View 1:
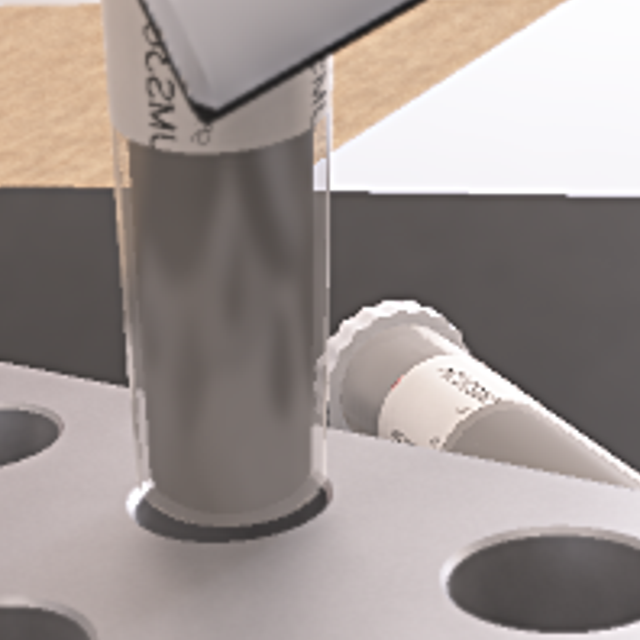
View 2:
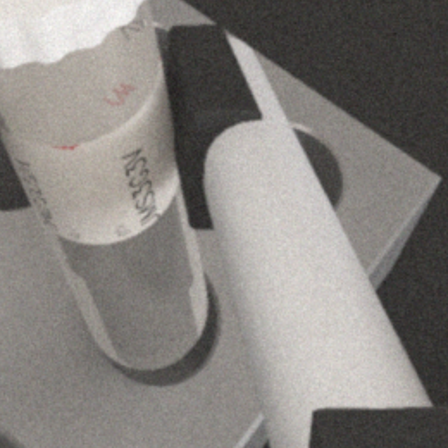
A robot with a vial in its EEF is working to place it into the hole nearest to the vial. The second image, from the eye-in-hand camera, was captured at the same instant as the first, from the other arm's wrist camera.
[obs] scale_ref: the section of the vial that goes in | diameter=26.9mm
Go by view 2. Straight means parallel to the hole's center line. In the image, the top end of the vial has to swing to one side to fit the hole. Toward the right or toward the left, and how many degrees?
Toward the right, 11°

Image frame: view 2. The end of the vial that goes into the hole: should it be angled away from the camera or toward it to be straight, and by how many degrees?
Toward the camera, 2°

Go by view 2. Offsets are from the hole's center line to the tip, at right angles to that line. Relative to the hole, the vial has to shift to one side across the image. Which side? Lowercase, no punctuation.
right

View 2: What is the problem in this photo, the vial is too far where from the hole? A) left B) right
A

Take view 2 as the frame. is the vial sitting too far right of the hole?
no
